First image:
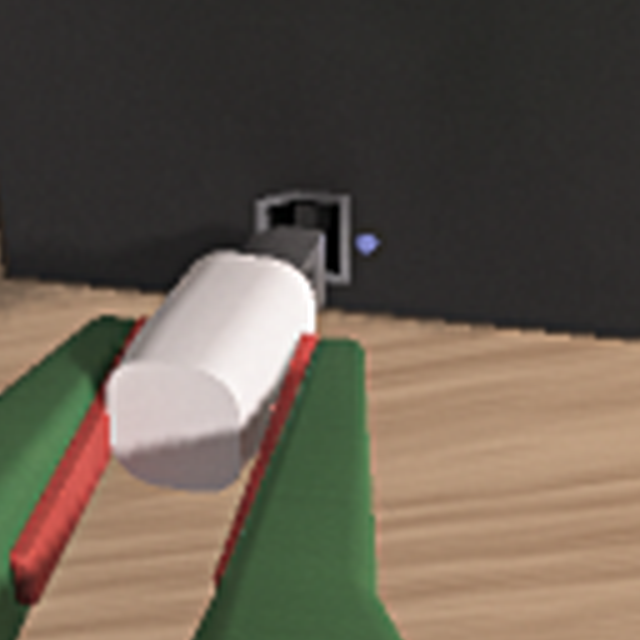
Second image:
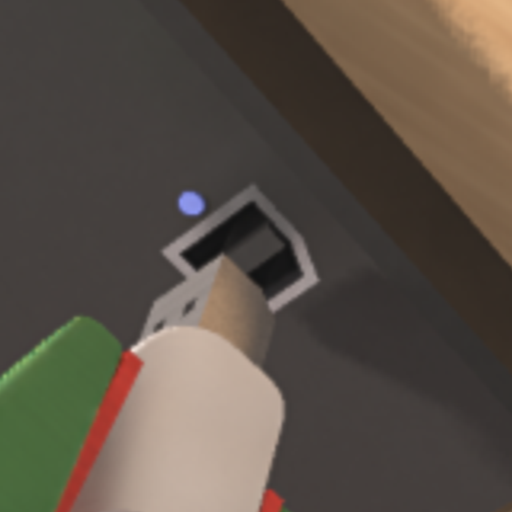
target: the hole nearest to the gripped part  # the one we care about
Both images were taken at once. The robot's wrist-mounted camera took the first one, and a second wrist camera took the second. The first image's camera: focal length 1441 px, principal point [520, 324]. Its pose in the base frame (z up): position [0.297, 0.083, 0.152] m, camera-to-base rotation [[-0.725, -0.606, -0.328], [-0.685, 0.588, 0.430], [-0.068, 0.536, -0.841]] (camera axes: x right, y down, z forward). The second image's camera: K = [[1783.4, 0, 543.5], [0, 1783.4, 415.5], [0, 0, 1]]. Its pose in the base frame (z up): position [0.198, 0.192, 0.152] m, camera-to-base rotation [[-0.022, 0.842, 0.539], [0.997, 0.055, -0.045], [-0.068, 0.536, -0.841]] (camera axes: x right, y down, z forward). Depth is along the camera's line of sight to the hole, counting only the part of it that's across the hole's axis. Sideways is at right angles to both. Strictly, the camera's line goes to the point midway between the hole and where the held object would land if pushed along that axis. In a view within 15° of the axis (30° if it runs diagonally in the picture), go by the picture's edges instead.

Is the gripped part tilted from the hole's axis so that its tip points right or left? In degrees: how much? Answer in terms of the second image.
4° left
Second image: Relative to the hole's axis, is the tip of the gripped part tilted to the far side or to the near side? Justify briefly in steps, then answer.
If it were straight, the gripped part would be seen about 32° from end-on
It's seen about 38° from end-on
Its tail end leans 38 - 32 = 6° to the far side, so its tip points to the near side
=> Near side
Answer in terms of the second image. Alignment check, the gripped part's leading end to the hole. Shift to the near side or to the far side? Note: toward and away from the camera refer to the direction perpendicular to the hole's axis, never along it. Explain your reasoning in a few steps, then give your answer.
The second image: tip at [221, 306], hole at [247, 260]
The first image: tip at [290, 261], hole at [303, 235]
Let g be the gap along the axis, d the offset away from the second image's camera, and s the offset to the right in the second image
s ≈ -0.4 mm
In the second image it looks 4.3 mm out along the axis: 0.51 g + 0.86 d = 4.3
In the first image it looks 2.9 mm out along the axis: 0.52 g - 0.6 d + 0.6 s = 2.9
Solving: g = 7.0 mm, d = 0.8 mm
=> Near side
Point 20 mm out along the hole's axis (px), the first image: [263, 337]
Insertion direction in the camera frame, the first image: [0.07, -0.54, 0.84]
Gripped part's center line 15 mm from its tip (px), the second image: [181, 422]
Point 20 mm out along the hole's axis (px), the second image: [192, 383]
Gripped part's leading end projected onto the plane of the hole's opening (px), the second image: [239, 266]
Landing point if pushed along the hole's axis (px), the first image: [304, 228]
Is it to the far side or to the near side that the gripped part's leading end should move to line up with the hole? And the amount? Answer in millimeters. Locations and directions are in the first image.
0.9 mm to the far side
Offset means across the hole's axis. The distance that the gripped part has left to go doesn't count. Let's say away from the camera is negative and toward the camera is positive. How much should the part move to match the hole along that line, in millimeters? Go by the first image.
-0.9 mm
